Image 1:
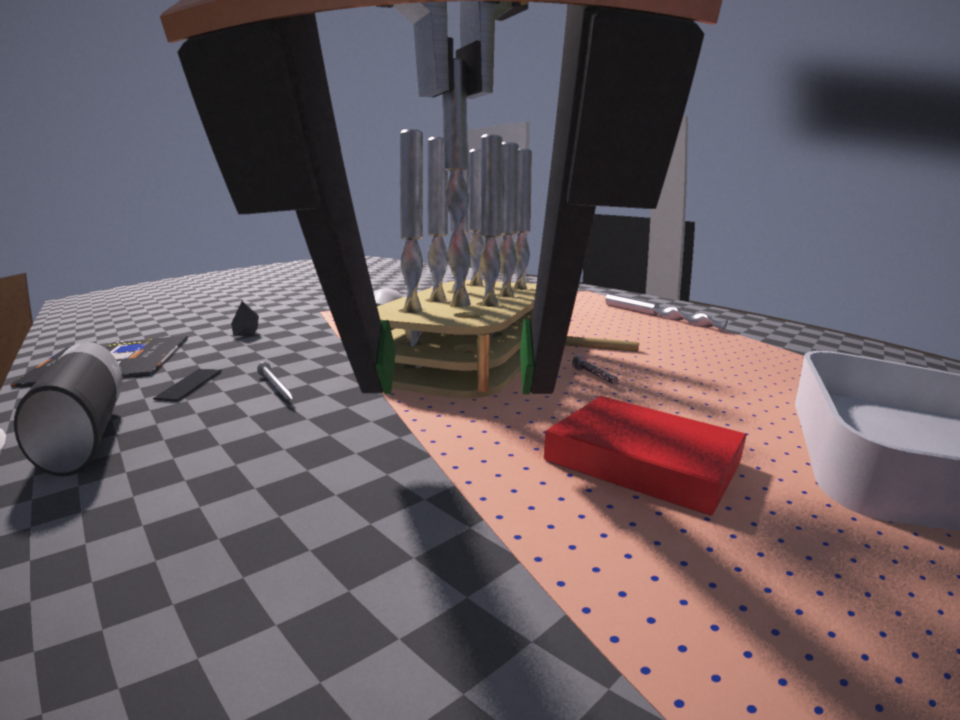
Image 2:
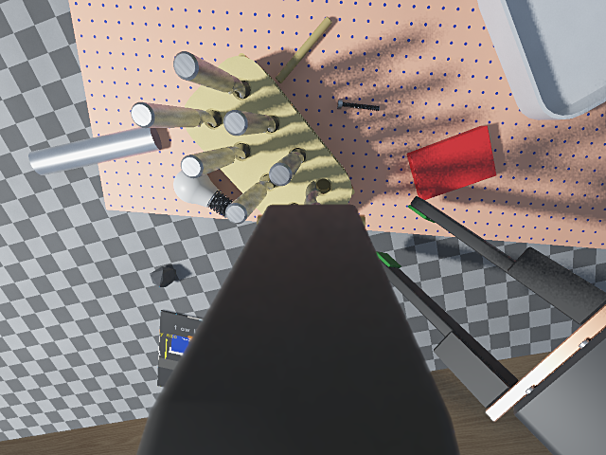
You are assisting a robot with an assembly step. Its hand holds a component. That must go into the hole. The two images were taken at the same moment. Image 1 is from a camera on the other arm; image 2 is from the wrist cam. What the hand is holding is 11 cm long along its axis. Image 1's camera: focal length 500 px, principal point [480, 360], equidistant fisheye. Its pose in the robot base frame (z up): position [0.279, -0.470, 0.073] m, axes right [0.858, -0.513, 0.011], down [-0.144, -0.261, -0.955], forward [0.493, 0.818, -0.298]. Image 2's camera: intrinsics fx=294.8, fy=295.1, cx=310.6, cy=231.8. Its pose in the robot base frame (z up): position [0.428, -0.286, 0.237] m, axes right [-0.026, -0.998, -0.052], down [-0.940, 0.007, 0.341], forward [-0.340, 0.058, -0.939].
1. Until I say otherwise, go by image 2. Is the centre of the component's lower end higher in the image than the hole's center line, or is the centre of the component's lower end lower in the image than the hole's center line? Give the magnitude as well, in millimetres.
lower, 0.4 mm
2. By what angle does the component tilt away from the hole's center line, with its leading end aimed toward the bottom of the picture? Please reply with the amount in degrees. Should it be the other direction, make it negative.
-3
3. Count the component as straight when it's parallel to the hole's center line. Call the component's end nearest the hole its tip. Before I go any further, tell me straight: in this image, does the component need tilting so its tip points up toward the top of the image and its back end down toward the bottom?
No
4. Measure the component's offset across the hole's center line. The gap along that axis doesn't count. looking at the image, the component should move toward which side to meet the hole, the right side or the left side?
the right side
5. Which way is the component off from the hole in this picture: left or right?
left
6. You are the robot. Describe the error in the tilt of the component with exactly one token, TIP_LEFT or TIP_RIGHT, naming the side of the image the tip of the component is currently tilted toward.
TIP_LEFT
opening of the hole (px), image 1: [468, 315]
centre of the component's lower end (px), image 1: [460, 305]
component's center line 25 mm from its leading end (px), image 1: [458, 250]
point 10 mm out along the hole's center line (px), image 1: [468, 292]
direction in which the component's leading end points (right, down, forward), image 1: [0.02, 0.94, 0.35]
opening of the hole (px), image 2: [323, 186]
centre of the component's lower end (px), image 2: [313, 188]
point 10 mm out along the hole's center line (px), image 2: [323, 189]
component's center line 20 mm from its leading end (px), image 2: [312, 195]
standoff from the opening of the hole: 3.0 mm
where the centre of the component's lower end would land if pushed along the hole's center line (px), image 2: [313, 187]
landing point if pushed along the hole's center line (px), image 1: [460, 312]
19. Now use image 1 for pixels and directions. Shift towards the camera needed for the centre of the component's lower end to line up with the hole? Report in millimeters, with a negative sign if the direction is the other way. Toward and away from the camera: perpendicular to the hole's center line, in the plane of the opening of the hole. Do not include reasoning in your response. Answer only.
6.2
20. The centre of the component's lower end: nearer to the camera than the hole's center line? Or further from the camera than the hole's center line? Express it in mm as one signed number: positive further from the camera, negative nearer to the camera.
6.2
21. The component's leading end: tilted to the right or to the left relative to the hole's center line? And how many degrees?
right, 2°
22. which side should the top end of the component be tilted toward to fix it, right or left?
right
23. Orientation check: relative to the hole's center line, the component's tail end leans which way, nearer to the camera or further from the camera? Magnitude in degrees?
nearer, 3°
